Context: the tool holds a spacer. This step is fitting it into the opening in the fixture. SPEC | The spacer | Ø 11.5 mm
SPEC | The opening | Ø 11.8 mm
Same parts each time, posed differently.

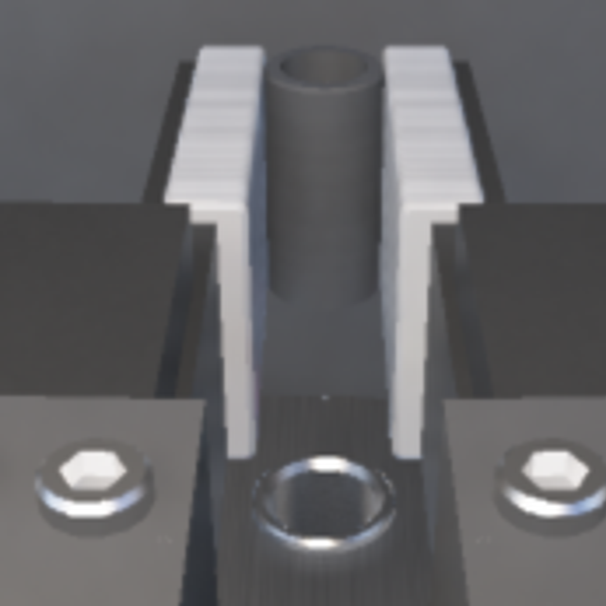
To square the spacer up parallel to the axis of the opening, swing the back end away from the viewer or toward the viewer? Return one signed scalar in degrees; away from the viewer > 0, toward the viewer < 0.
0

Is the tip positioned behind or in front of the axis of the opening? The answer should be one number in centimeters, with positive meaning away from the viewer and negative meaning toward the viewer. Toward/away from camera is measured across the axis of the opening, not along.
0.00
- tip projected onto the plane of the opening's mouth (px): (324, 495)
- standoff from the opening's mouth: 2.86 cm

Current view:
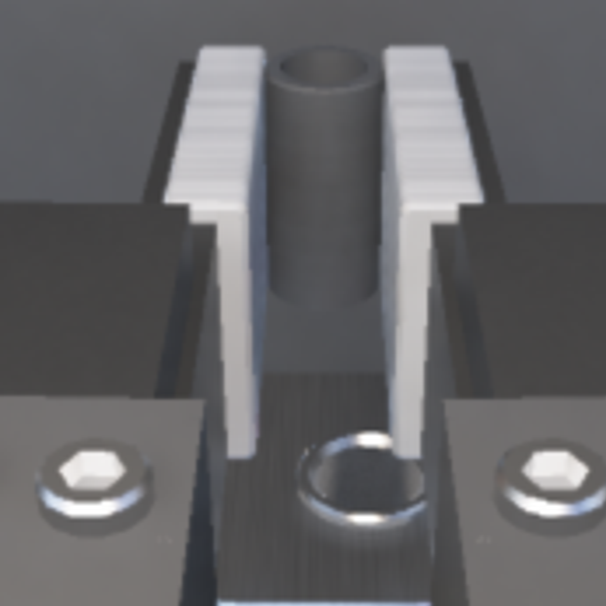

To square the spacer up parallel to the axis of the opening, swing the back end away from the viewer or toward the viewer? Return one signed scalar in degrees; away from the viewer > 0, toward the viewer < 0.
0

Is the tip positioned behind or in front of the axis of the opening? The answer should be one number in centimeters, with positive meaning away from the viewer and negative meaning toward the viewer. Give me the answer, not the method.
0.01
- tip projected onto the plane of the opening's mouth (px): (323, 470)
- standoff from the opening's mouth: 2.49 cm

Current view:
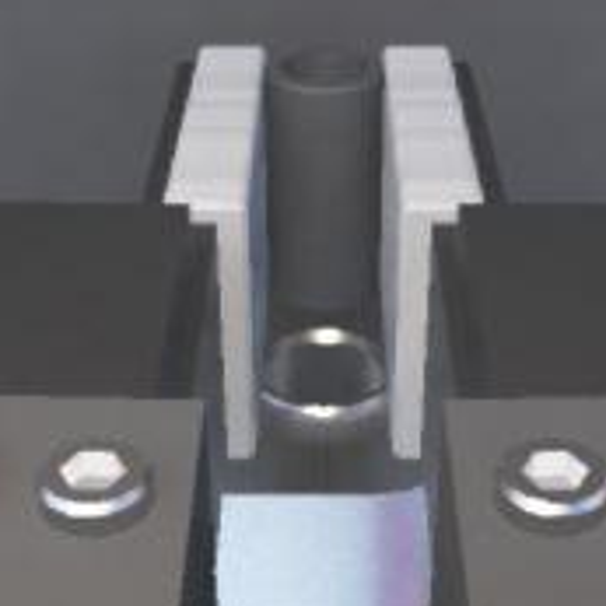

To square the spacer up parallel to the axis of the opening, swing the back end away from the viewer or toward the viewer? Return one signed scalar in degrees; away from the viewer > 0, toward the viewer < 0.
0

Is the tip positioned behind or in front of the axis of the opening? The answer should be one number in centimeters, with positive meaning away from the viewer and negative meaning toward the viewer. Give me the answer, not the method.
0.00
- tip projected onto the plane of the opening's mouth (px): (324, 365)
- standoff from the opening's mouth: 1.06 cm

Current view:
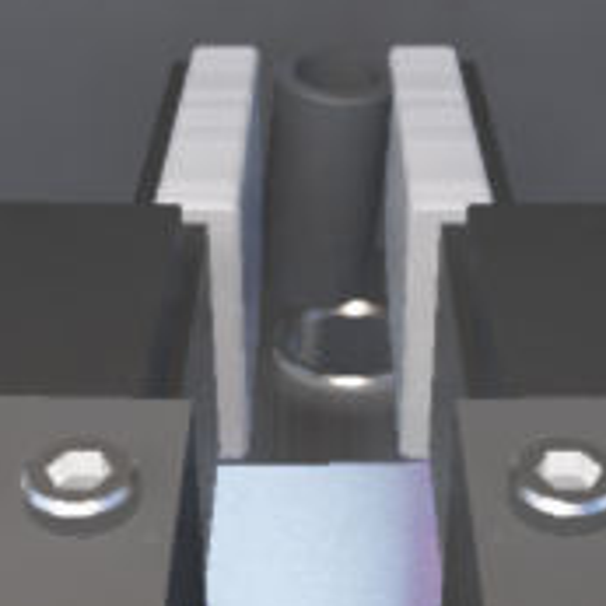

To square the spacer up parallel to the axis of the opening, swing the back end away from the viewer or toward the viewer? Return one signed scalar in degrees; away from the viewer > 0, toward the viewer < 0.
4

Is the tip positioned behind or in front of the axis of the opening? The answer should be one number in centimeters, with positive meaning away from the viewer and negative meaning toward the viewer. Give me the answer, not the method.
-0.03
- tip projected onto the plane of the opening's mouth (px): (312, 337)
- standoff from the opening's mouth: 0.75 cm

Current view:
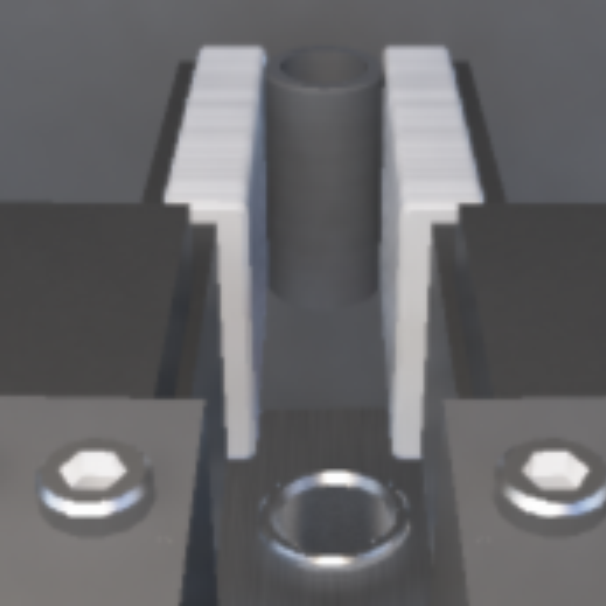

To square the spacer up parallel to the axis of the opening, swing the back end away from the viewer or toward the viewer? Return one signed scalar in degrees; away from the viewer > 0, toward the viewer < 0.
1

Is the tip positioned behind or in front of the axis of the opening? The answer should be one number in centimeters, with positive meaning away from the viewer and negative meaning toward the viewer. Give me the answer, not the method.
0.65
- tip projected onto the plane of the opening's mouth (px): (331, 474)
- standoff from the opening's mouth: 2.51 cm

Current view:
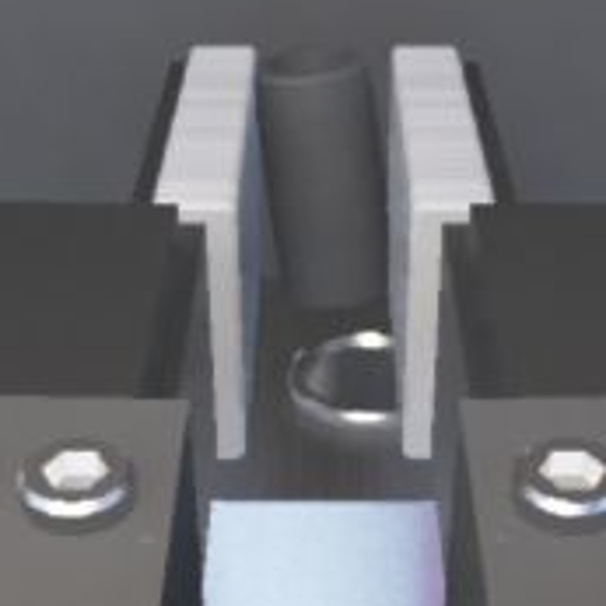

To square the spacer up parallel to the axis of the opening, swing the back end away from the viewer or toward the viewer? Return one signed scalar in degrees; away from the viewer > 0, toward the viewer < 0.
-5

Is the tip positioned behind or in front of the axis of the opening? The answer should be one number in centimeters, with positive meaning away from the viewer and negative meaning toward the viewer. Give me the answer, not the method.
0.05
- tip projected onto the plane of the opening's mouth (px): (337, 367)
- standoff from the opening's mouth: 1.05 cm

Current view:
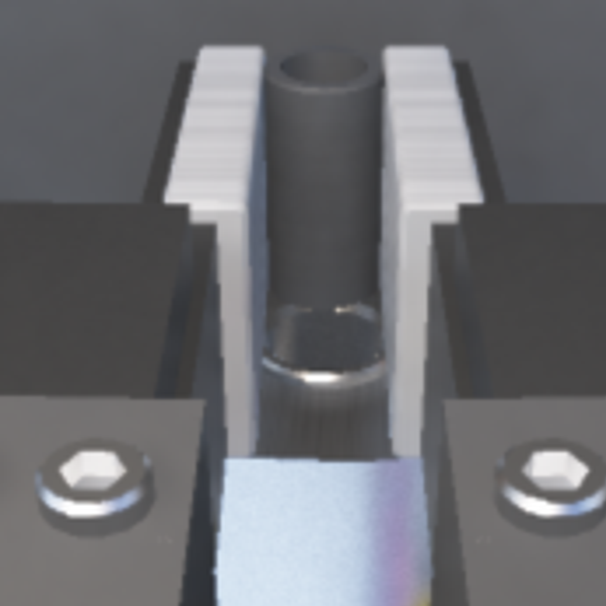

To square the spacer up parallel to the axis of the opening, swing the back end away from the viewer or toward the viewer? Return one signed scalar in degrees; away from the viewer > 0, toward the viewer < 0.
0

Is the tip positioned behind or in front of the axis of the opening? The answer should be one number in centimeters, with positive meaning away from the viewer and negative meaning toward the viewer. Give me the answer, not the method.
0.00
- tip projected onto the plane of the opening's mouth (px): (324, 332)
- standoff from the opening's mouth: 0.64 cm

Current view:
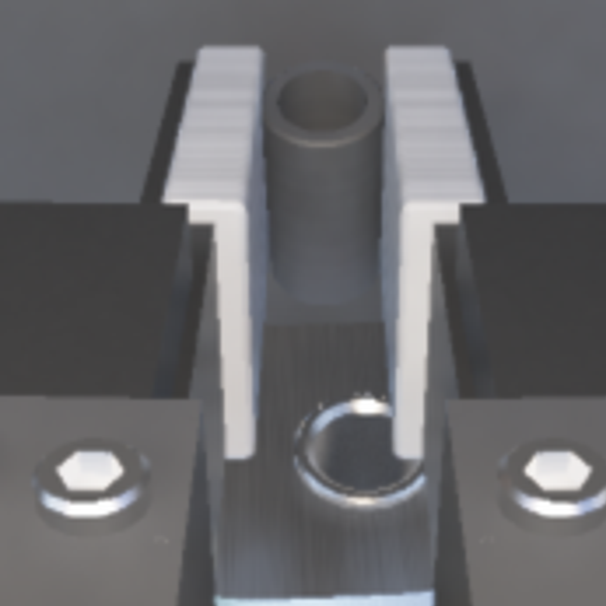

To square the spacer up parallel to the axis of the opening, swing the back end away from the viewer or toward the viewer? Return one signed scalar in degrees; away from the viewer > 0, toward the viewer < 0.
8

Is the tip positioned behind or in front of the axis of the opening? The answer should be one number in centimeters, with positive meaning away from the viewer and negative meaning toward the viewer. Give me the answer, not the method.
0.51
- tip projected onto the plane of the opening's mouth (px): (322, 409)
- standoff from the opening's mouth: 2.36 cm
